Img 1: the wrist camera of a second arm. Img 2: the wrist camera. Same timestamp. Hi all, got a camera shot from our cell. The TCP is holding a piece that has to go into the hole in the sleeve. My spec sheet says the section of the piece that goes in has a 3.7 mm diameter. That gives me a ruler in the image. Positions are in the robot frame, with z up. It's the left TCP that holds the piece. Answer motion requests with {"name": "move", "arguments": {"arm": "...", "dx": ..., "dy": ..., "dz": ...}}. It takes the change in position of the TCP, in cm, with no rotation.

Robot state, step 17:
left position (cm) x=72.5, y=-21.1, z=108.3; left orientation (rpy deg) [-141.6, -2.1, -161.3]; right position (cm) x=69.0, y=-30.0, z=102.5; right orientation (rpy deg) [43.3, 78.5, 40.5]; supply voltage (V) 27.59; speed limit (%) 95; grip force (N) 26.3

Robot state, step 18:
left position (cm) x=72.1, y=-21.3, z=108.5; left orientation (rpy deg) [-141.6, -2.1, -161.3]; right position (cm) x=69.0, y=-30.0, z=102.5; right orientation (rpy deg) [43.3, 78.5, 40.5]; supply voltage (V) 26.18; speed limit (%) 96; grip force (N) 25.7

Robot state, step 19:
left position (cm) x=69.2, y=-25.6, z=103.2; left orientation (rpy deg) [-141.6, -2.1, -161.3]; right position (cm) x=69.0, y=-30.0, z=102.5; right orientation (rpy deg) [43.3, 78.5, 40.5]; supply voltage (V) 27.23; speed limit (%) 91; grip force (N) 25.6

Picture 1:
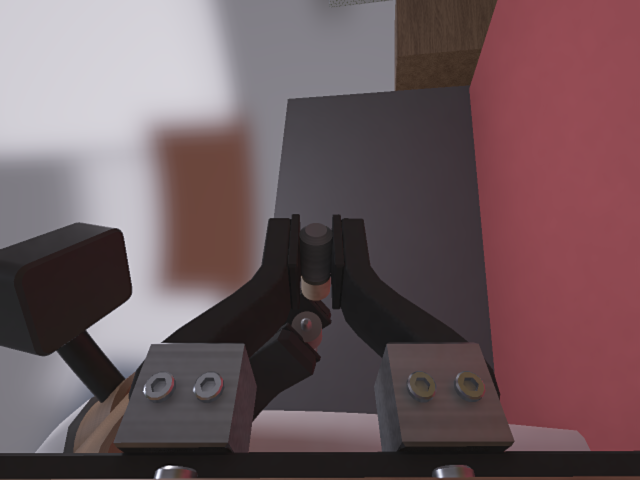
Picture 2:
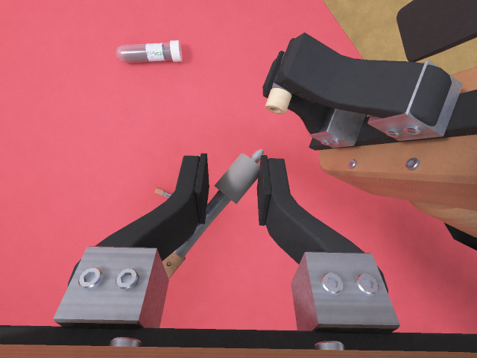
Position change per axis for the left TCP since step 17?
x=-3.3, y=-4.5, z=-5.1
